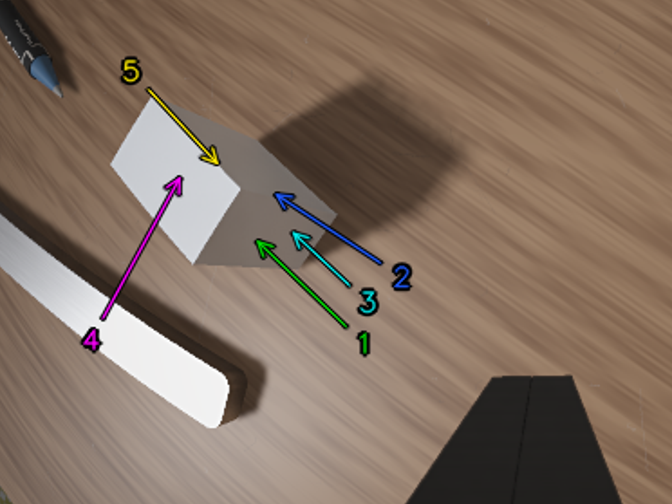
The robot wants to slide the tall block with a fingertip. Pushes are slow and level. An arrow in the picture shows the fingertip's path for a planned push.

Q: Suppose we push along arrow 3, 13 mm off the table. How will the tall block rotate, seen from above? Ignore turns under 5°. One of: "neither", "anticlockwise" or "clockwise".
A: neither
